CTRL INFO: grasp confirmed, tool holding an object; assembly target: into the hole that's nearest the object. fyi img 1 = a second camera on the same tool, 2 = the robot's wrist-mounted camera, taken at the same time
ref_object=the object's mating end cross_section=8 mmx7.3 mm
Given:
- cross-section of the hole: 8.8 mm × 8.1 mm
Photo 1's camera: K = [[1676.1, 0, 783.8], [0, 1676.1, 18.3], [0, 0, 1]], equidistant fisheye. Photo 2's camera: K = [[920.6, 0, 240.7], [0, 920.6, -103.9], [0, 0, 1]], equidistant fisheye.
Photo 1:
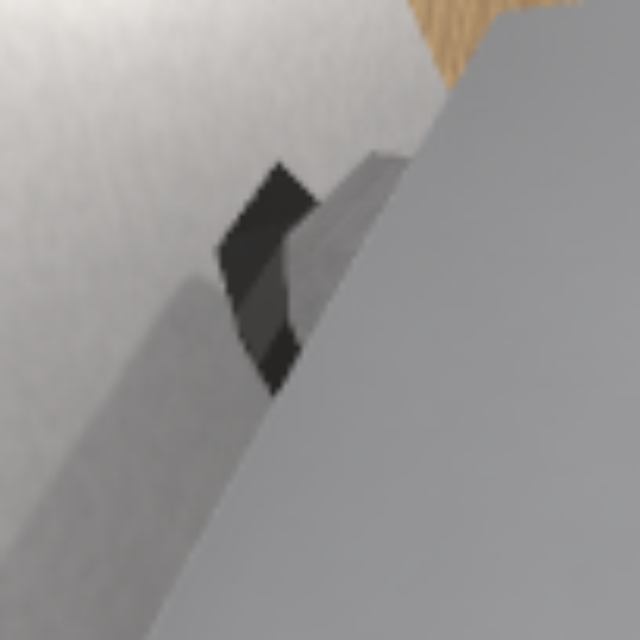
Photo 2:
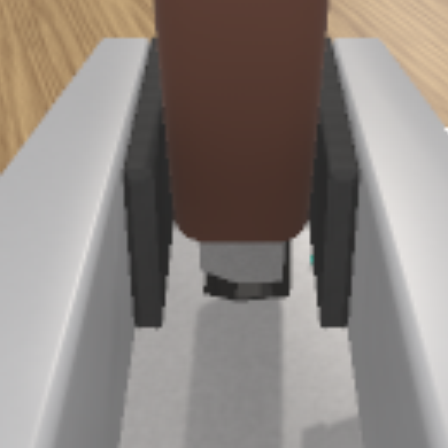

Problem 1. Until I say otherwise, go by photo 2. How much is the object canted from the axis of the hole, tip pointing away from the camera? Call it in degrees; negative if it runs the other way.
17
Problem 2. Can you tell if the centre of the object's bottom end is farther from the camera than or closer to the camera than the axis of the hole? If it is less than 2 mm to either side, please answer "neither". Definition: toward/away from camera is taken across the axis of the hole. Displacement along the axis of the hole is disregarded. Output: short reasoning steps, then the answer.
Photo 2: tip at (241, 245), hole at (248, 267)
Photo 1: tip at (350, 270), hole at (293, 288)
Let g be the gap along the axis, d the offset away from photo 2's camera, and s the offset to the right in photo 2
s ≈ -0.1 mm
In photo 2 it looks 2.1 mm out along the axis: 0.72 g + 0.69 d = 2.1
In photo 1 it looks -0.3 mm across the axis (down is positive): -0.69 d + 0.72 s = -0.3
Solving: g = 2.6 mm, d = 0.3 mm
Final answer: neither
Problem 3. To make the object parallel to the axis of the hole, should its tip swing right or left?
Right
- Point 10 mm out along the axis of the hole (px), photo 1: (521, 247)
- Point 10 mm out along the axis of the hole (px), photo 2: (228, 188)
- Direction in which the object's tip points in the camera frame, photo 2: [0.00, 0.79, 0.61]
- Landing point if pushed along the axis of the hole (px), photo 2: (246, 265)
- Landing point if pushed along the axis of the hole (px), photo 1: (293, 280)
